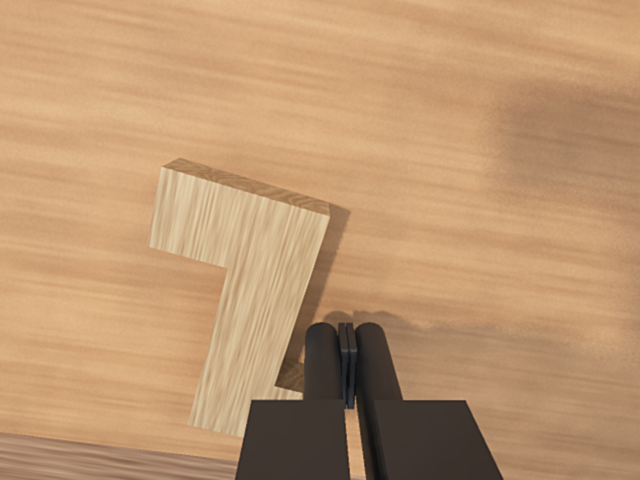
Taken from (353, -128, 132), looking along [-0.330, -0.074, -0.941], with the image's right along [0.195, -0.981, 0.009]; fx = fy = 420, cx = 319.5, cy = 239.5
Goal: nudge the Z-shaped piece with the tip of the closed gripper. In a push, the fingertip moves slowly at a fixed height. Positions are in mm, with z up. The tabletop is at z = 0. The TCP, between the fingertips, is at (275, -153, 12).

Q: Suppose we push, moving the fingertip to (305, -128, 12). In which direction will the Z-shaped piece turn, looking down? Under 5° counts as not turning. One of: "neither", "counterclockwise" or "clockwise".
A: counterclockwise
